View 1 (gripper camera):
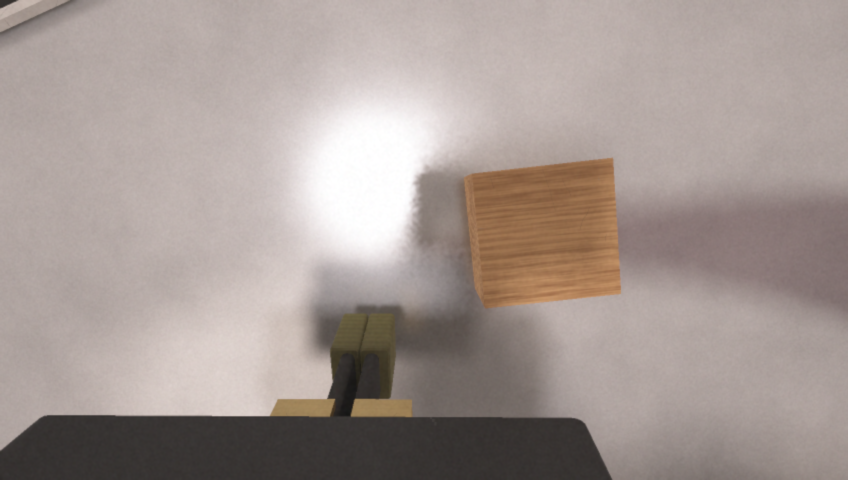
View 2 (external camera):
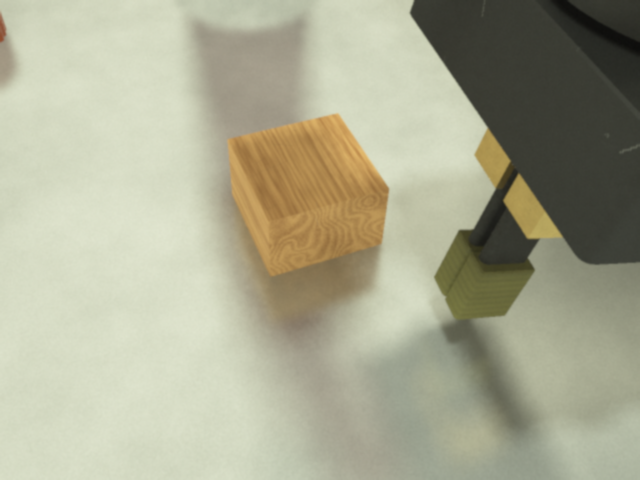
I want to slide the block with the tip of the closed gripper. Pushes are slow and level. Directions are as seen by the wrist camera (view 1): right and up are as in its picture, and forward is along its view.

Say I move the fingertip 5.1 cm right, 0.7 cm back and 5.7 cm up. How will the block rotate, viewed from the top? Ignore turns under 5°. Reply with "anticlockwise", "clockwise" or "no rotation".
clockwise

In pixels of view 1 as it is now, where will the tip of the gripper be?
(513, 177)

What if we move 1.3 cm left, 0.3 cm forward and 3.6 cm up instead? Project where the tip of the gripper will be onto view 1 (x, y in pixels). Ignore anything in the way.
(336, 236)

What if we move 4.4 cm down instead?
(370, 458)

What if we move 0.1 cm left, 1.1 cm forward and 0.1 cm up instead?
(370, 326)
